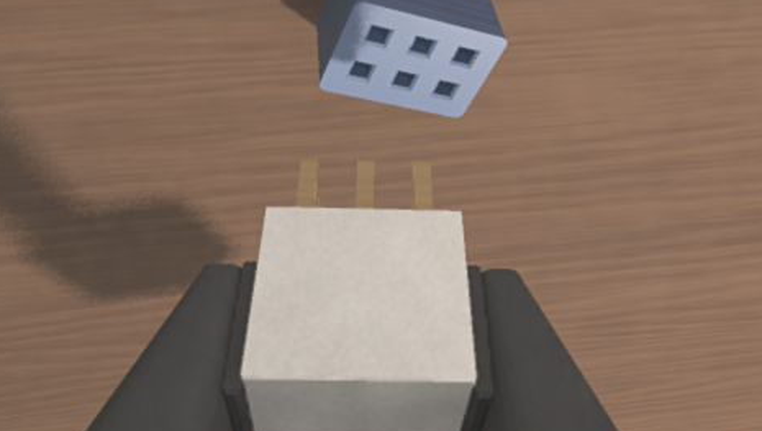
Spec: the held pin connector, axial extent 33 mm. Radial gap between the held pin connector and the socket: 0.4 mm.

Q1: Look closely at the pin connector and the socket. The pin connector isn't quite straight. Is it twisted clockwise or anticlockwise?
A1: anticlockwise
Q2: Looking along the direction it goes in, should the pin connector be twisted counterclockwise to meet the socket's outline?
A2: No.
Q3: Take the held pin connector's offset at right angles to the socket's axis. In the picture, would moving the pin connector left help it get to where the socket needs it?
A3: No
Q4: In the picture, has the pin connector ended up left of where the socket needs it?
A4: Yes
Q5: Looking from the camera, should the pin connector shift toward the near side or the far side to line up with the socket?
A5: Near side
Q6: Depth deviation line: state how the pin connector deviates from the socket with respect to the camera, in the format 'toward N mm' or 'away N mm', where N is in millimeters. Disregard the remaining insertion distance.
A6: away 1 mm
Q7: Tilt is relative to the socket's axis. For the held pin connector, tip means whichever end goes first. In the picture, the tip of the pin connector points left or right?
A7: right
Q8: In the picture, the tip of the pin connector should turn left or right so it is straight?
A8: left
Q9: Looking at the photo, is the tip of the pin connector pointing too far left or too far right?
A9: It's pointing too far right.
